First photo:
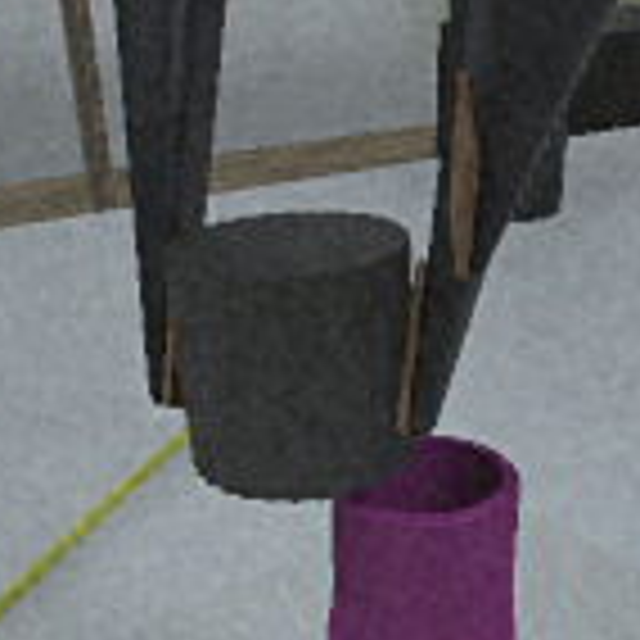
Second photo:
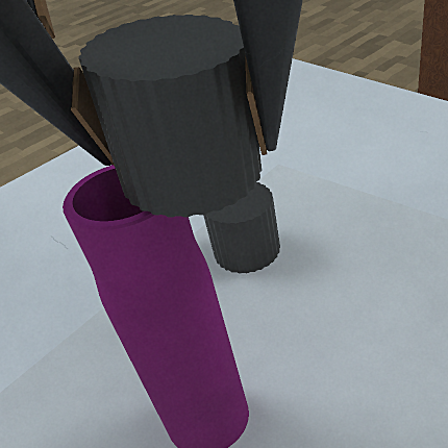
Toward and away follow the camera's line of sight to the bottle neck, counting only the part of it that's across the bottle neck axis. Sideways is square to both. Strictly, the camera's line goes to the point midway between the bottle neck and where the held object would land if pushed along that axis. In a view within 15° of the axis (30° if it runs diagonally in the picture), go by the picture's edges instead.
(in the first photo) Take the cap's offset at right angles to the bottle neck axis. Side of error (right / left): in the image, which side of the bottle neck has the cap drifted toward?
Left
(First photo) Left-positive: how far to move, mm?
-18 mm
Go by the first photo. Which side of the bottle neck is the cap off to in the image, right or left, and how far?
Left, 18 mm
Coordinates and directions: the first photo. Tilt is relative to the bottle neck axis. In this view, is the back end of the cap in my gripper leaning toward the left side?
Yes
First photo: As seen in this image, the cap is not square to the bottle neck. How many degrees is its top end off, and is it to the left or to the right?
2 degrees, to the left
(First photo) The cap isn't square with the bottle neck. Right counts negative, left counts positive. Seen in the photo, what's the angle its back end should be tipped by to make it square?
-2°
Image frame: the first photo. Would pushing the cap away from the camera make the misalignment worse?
Yes
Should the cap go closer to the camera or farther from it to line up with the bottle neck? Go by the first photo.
Closer
